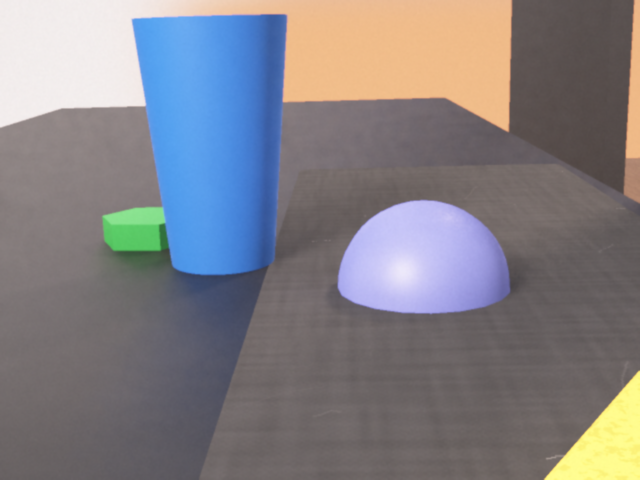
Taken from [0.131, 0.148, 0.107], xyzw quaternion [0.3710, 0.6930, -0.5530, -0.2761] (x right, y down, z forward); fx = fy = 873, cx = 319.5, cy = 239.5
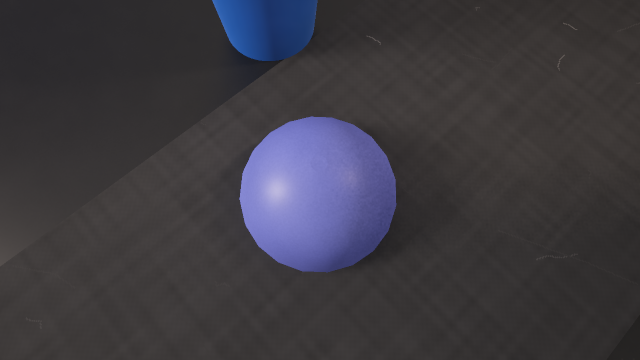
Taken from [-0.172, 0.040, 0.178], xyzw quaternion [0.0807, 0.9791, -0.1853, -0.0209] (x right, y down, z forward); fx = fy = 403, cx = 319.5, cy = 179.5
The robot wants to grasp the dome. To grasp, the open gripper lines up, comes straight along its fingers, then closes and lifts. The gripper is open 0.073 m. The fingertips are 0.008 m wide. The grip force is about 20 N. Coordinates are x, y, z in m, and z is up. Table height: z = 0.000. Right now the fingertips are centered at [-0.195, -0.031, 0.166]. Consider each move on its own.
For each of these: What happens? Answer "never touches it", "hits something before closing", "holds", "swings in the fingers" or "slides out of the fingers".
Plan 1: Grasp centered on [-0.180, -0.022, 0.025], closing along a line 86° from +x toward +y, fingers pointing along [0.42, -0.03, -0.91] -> slides out of the fingers
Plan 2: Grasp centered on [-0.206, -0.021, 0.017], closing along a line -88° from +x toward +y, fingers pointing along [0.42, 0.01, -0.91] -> slides out of the fingers
